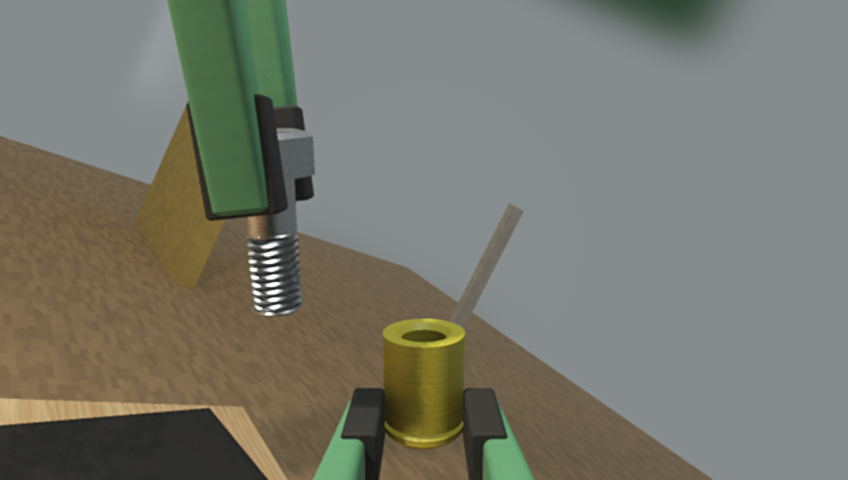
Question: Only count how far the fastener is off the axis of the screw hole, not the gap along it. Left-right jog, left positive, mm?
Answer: -30.7 mm

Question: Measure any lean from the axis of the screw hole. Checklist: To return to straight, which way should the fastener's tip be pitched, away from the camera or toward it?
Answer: The tip should be pitched 6° toward the camera.

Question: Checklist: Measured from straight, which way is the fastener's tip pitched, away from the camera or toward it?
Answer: The tip is pitched 6° away from the camera.

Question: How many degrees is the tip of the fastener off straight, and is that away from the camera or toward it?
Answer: 6°, away from the camera

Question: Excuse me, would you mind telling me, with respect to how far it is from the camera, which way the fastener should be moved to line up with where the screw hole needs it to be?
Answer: Farther from the camera

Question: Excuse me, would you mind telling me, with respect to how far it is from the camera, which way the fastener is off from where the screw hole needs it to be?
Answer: Too near the camera
